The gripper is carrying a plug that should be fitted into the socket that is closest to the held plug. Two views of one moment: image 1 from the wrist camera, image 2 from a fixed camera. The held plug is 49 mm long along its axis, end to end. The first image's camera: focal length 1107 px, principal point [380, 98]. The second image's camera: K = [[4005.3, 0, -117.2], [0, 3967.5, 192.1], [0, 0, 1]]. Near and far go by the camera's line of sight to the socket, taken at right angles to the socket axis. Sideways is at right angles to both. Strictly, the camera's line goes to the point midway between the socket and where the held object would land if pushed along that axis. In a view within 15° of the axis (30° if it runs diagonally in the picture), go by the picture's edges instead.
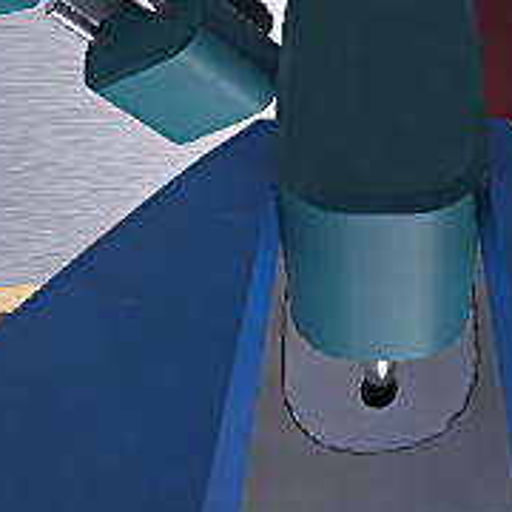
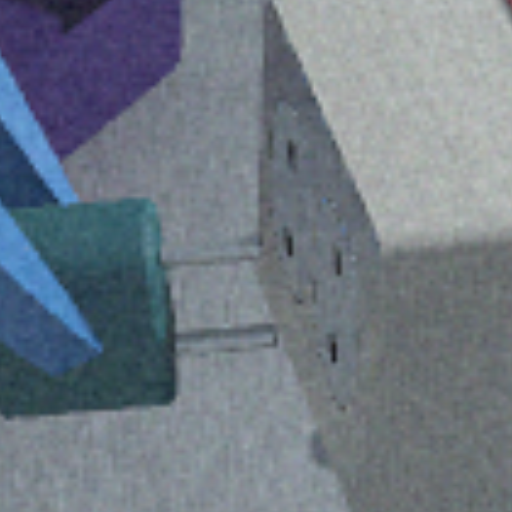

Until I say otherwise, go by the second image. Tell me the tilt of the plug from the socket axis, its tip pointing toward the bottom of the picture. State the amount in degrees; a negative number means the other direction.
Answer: 1
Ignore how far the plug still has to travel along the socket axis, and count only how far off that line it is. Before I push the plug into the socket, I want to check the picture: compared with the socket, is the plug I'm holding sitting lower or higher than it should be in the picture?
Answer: higher
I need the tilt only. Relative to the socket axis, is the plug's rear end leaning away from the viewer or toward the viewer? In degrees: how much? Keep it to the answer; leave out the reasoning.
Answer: Away, 15°
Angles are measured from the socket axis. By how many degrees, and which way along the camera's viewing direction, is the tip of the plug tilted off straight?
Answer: 15° toward the camera
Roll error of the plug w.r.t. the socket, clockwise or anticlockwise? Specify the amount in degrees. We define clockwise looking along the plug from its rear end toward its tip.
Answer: 0°
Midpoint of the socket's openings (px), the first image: [377, 327]
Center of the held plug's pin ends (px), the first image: [380, 311]
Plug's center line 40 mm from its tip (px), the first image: [380, 124]
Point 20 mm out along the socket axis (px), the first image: [344, 271]
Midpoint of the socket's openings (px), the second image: [335, 304]
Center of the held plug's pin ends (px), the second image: [269, 291]
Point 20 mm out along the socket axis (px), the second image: [220, 317]
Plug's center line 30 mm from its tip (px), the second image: [95, 307]
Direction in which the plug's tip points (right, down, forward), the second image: [0.98, -0.09, -0.15]
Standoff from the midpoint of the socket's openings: 10.8 mm
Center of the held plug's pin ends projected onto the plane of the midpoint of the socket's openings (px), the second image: [331, 284]
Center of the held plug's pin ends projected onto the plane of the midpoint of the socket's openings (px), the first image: [396, 340]
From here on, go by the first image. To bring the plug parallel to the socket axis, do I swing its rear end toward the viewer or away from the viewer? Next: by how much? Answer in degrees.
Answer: Toward, 1°
